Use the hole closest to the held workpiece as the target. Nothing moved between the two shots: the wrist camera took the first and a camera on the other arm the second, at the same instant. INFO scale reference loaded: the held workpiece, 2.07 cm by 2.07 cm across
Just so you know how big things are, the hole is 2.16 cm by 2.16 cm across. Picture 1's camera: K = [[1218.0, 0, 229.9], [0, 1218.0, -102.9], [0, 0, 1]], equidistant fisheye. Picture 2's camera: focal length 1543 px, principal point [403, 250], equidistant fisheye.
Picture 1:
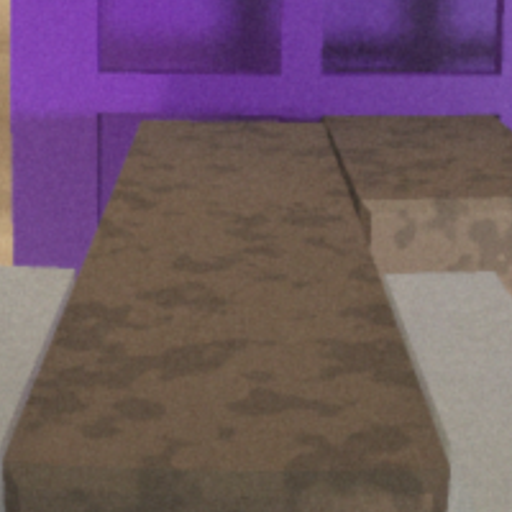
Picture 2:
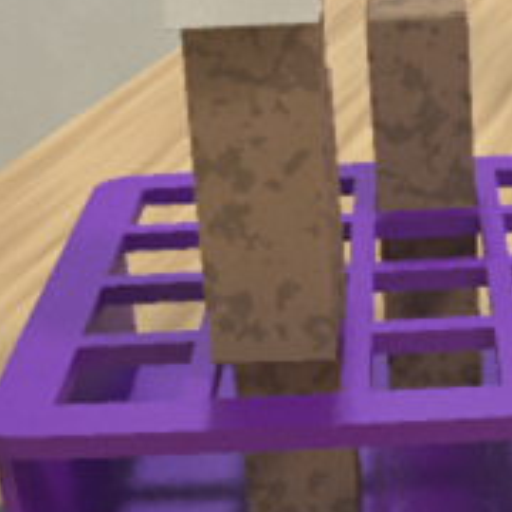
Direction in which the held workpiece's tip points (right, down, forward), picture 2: [0.04, 0.92, 0.39]
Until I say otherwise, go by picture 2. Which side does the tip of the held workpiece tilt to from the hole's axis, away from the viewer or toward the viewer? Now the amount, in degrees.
0.2 degrees away
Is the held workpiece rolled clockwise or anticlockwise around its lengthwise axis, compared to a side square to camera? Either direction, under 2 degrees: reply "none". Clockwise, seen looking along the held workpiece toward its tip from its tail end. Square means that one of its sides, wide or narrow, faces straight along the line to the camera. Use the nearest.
Clockwise
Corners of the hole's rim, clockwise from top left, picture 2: [222, 340], [344, 334], [340, 393], [208, 399]
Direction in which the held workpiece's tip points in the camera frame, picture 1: [0.00, -0.01, 1.00]
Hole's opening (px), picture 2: [278, 365]
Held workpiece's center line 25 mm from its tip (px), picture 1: [229, 272]
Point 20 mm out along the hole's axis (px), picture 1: [180, 248]
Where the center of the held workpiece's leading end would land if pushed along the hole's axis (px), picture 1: [230, 201]
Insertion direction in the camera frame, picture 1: [0.00, 0.01, 1.00]
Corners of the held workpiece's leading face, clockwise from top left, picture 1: [149, 126], [313, 128], [309, 283], [149, 281]
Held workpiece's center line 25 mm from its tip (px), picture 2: [267, 202]
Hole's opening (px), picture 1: [188, 202]
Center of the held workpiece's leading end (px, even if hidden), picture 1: [230, 206]
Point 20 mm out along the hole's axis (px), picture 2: [268, 257]
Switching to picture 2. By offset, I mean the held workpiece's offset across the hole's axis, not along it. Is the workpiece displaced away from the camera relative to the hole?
Yes
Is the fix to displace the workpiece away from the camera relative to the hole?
No
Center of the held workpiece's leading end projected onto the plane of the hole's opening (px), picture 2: [279, 352]
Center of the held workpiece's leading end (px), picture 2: [277, 338]
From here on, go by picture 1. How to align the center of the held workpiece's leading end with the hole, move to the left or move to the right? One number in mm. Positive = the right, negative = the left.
-5.1
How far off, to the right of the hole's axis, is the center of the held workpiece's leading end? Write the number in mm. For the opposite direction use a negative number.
5.1
